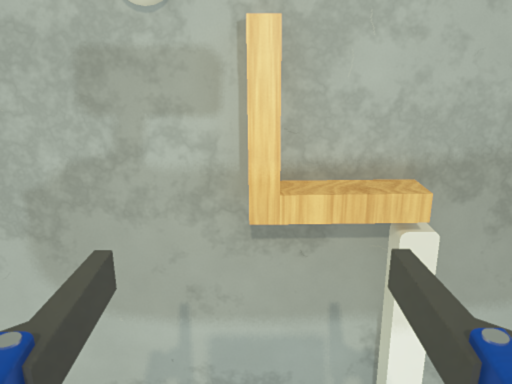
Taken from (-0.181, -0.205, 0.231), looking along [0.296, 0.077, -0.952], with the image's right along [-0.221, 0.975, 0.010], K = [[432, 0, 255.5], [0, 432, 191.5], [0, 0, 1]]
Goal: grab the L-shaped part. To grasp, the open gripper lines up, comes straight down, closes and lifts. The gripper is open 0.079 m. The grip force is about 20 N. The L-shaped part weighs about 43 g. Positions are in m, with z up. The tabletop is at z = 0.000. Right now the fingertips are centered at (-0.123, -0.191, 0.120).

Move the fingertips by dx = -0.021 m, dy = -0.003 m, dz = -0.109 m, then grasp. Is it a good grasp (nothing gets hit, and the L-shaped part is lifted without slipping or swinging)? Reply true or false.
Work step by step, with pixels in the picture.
Open fingertips: (178, 130) and (332, 130)
Their height above the table: 0.011 m
Way in: clear.
The fingers overlap it by 0.015 m from their tips.
Width at the pads: 0.015 m
Once gripped, the pads press on it head-on.
Weight: about 43 g
Center of mass: (302, 157), 0.024 m horizontally from the middle of where it's gripped
The pads can hold that.
Answer: true

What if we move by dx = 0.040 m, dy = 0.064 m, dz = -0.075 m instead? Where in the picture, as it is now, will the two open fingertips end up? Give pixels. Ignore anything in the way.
(280, 293) and (440, 292)

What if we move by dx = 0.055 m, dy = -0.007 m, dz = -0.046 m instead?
(116, 327) and (301, 326)

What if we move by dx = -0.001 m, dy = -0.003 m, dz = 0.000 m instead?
(105, 265) and (381, 263)

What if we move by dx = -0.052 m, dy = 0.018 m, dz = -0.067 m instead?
(226, 85) and (422, 85)

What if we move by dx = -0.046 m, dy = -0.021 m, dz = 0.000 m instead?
(55, 93) and (369, 93)

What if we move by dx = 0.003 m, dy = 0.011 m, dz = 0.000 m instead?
(150, 286) and (421, 284)

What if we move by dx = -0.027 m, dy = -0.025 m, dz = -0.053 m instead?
(99, 129) and (306, 129)

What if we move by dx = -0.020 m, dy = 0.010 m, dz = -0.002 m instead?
(160, 209) and (443, 208)
